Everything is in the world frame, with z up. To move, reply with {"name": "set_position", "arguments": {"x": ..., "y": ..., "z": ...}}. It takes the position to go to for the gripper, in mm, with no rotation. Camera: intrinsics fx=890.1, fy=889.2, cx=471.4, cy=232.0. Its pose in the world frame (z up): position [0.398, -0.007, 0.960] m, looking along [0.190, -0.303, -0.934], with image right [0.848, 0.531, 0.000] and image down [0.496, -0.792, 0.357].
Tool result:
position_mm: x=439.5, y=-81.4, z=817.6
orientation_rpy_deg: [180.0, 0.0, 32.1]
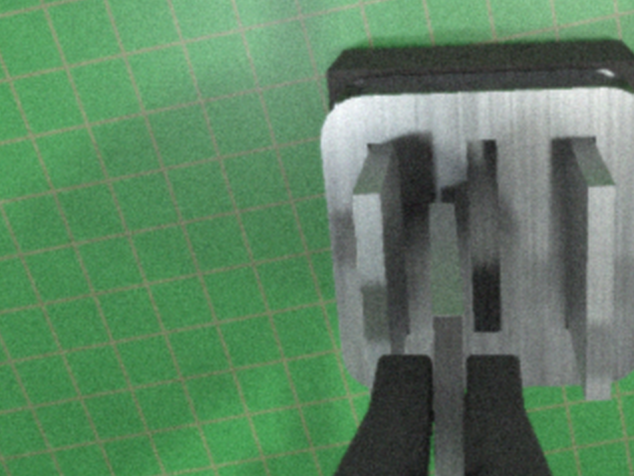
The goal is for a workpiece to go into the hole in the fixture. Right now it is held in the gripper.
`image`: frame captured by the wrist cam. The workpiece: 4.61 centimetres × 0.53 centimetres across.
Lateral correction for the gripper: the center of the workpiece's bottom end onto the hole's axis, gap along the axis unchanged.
{"name": "set_position", "arguments": {"x": 441.6, "y": -66.8, "z": 817.6}}
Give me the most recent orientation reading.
[180.0, 0.0, 32.1]
